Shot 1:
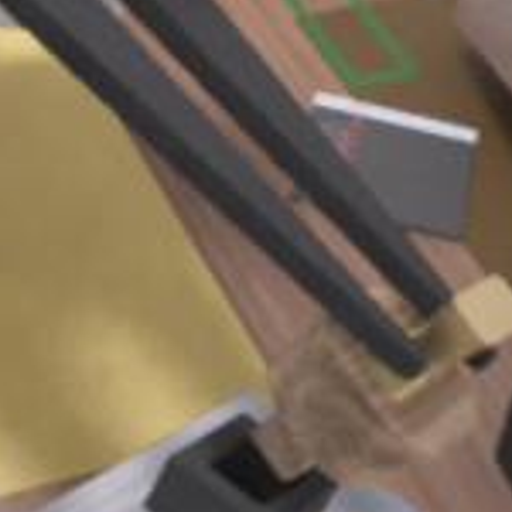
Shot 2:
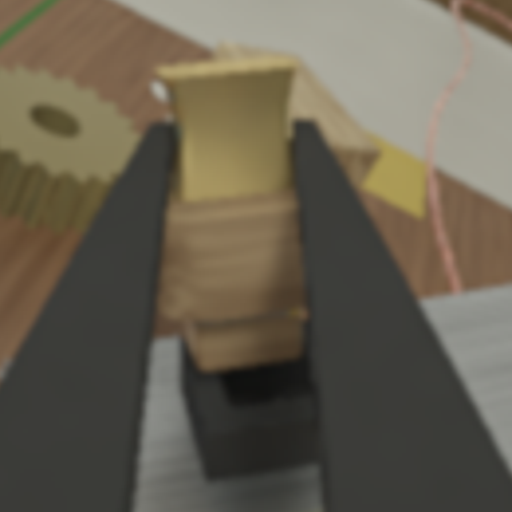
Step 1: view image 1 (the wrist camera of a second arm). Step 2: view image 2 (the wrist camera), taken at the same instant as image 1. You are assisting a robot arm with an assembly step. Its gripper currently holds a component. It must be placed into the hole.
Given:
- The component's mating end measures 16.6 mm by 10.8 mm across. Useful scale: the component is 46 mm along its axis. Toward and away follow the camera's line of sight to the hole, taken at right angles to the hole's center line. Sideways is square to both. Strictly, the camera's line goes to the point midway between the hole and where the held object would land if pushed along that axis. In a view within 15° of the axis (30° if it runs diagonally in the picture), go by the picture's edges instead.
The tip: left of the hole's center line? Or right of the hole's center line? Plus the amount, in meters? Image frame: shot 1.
right, 0.002 m
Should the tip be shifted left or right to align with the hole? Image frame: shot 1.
left
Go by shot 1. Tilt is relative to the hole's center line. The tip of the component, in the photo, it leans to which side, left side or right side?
left
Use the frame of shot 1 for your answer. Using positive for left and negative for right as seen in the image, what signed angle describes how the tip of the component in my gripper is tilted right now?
21°
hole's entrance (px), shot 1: [257, 468]
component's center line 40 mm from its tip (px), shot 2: [229, 104]
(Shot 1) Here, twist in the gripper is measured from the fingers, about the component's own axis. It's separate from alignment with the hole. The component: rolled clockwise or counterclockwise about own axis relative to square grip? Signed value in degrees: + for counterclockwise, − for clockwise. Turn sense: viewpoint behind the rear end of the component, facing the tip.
13
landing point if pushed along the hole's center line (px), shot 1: [275, 463]
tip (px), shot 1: [286, 444]
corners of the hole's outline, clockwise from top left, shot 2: [216, 353], [316, 338], [337, 386], [232, 404]
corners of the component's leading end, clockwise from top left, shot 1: [249, 432], [289, 409], [323, 456], [283, 482]
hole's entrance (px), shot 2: [275, 370]
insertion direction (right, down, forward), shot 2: [-0.01, 0.81, 0.59]
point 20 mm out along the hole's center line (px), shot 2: [283, 278]
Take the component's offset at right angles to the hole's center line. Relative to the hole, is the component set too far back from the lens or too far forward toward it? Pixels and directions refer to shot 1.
Too far back from the lens, 5 mm.
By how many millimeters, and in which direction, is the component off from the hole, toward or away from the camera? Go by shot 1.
5 mm away from the camera
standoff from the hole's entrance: 0.004 m
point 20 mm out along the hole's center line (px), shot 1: [308, 381]
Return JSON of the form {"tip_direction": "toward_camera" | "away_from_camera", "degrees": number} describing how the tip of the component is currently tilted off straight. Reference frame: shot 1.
{"tip_direction": "away_from_camera", "degrees": 5}
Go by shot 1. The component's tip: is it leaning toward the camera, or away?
away
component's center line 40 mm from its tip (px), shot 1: [464, 327]
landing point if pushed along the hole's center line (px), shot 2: [243, 370]
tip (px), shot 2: [244, 351]
